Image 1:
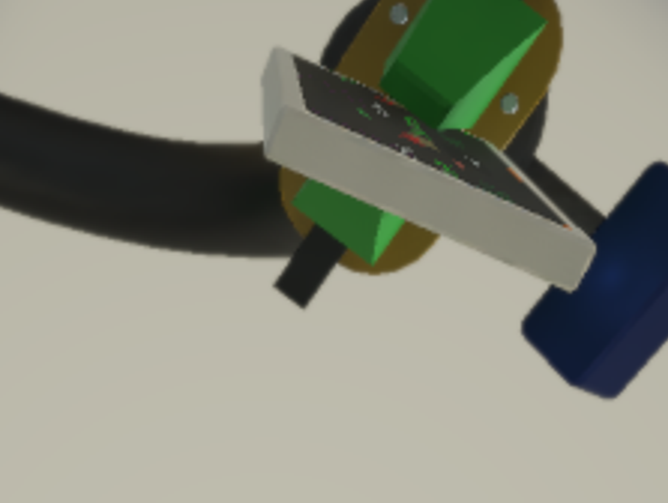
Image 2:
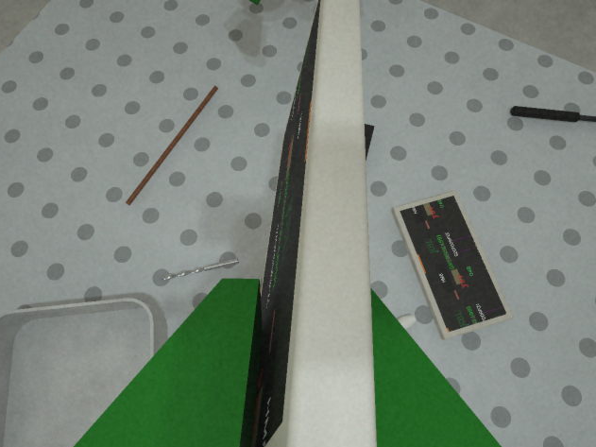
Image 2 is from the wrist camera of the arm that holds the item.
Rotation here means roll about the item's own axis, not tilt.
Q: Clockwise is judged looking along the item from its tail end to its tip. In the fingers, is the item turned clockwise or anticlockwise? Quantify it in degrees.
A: clockwise, 12 deg
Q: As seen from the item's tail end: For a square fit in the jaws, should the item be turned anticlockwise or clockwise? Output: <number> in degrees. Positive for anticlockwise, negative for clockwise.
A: 12
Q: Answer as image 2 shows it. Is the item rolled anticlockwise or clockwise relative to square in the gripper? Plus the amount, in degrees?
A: clockwise, 12 deg
